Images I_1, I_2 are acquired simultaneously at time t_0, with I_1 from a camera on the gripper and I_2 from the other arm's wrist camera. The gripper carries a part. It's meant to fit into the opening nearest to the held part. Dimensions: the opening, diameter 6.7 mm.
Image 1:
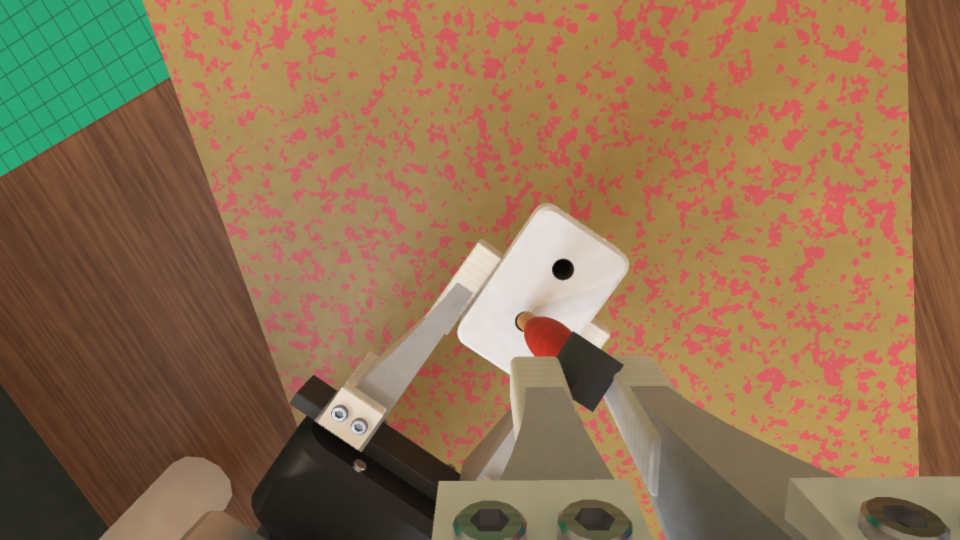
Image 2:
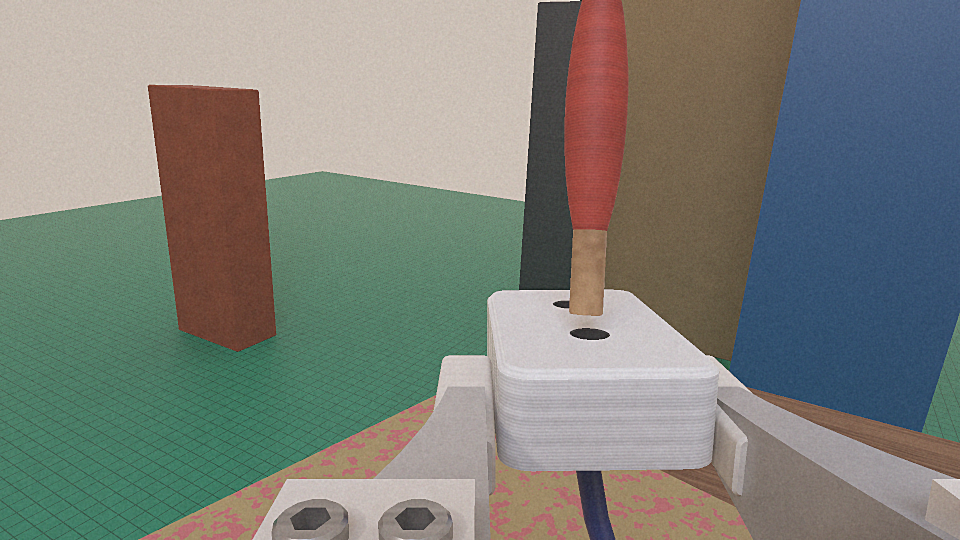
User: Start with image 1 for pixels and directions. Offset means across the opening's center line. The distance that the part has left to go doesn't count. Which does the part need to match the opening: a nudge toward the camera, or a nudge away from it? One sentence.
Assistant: It needs a nudge away from the camera.

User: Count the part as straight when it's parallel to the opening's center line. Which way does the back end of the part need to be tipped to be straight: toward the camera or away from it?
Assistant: The back end needs to be tipped away from the camera.

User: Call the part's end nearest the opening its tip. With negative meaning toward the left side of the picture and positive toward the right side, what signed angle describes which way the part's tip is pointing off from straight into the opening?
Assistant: -9°

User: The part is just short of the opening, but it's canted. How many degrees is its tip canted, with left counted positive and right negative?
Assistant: +9°

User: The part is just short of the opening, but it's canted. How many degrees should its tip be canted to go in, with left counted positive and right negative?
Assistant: -9°
